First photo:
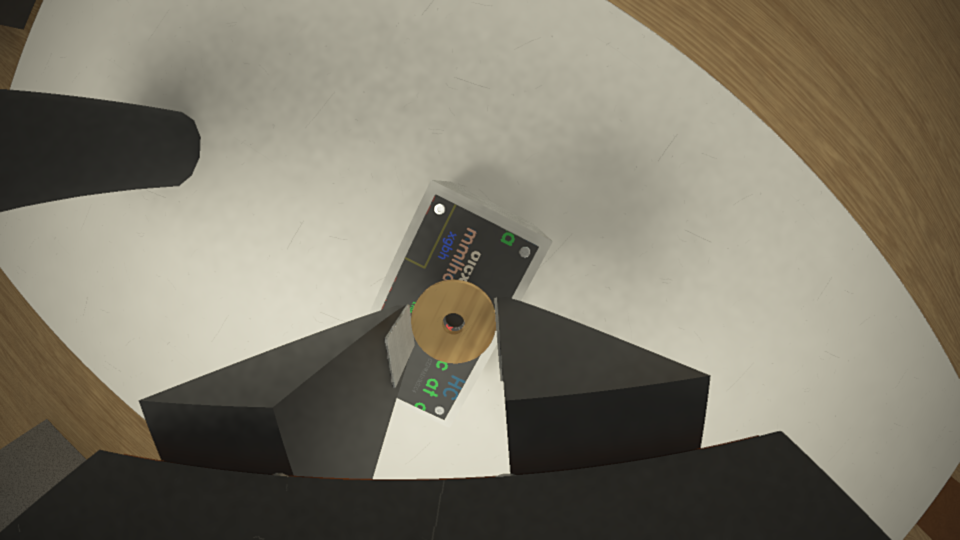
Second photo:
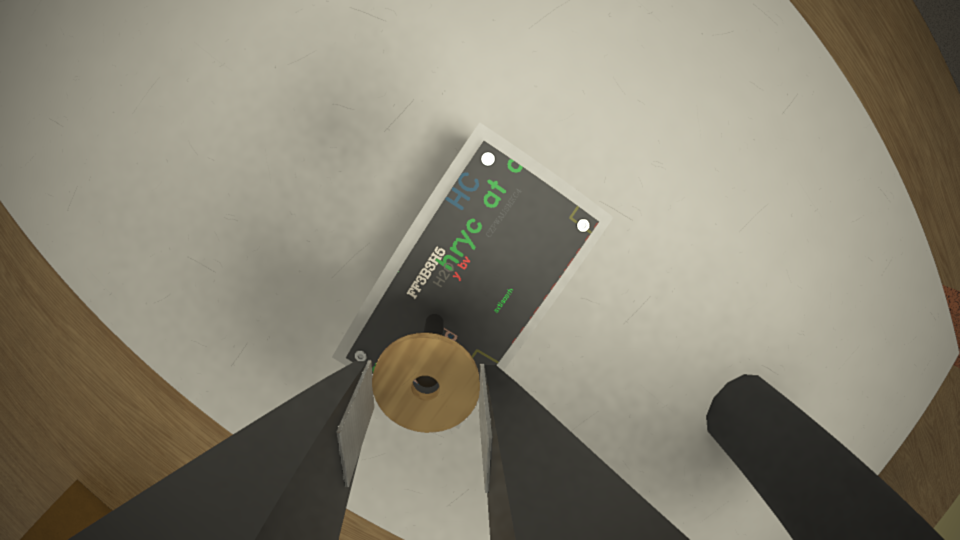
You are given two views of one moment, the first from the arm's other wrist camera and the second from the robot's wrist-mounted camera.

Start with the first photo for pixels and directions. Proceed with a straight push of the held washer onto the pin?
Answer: Yes. It's lined up and straight, so guide it straight on.
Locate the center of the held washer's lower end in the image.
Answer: (454, 320)
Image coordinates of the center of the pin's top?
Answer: (454, 318)
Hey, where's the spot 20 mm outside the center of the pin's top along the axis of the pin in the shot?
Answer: (450, 334)
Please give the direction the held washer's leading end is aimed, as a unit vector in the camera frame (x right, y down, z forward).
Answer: [0.02, -0.21, 0.98]
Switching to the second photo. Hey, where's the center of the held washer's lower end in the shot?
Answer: (426, 381)
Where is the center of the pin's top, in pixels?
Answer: (427, 377)
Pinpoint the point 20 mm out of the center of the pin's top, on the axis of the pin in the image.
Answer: (422, 409)
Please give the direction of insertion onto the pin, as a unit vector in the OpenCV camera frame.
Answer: [-0.05, -0.25, 0.97]
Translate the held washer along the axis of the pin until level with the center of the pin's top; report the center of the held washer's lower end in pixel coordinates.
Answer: (427, 377)
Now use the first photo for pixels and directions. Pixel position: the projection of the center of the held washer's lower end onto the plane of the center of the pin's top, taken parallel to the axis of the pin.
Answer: (454, 318)
